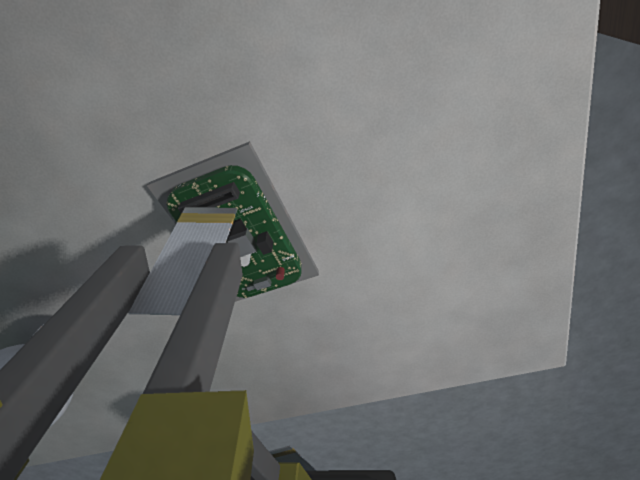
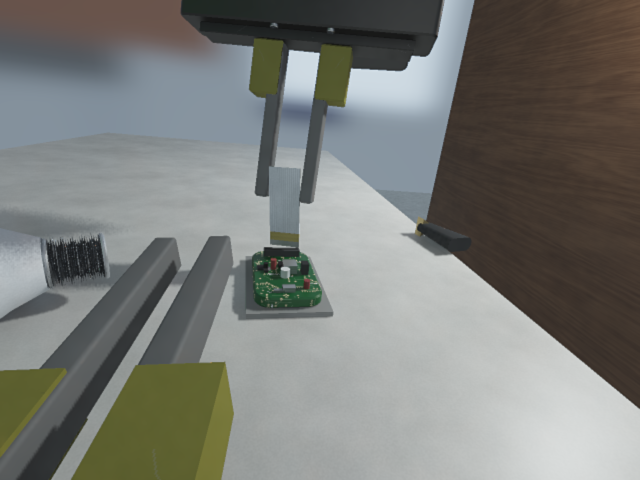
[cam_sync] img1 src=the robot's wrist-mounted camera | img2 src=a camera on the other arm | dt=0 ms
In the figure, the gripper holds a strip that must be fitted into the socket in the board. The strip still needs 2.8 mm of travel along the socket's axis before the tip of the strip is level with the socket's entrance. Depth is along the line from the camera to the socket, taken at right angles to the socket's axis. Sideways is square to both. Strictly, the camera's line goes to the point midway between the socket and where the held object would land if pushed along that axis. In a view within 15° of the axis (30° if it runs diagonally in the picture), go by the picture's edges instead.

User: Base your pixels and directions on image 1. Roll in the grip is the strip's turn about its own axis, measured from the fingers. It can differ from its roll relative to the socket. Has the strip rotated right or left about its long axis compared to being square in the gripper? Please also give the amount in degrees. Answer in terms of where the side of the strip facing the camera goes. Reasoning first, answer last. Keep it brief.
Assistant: Across its tip, its midline runs from [185, 208] to [237, 209]
Square in the fingers, that would run from [185, 208] to [237, 209]
So it's rolled about 0°
Final answer: 0 degrees
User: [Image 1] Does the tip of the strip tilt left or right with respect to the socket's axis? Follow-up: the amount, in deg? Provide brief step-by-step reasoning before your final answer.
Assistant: Tip at [211, 208]
50 mm back along its center line: [169, 302]
If it were straight, that would be at [176, 297]
The difference has a component of 5.5 px left
At about 3.51 px/mm, that's 5.5 / 3.51 = 1.6 mm
Its tail end leans asin(1.6 / 50) = 2° that way, so its tip points right
Final answer: right, 2 degrees
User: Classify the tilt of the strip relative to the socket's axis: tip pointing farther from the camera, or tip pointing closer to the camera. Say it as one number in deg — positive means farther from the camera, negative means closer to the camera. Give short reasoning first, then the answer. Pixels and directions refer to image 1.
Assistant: If it were straight, the strip would be seen about 34° from end-on
It's seen about 38° from end-on
Its tail end leans 38 - 34 = 4° farther from the camera, so its tip points closer to the camera
Final answer: -4
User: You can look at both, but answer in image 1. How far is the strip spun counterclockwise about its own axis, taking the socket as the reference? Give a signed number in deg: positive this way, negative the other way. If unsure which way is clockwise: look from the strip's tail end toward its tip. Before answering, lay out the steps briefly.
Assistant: Across its tip, its midline runs from [185, 208] to [237, 209]
Matched to the socket, that would run from [189, 216] to [233, 201]
So it's rolled about 21° clockwise
Final answer: -21
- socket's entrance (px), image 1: [207, 203]
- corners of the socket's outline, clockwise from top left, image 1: [182, 210], [230, 192], [233, 197], [185, 215]
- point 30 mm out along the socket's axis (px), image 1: [189, 249]
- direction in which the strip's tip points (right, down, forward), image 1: [0.04, -0.62, 0.78]
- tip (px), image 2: [284, 245]
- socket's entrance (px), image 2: [281, 248]
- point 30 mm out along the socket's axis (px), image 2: [284, 207]
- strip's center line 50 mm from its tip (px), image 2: [284, 174]
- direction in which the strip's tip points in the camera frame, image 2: [-0.03, 0.93, 0.37]
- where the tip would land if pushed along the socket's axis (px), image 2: [284, 249]
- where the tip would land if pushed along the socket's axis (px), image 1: [212, 205]
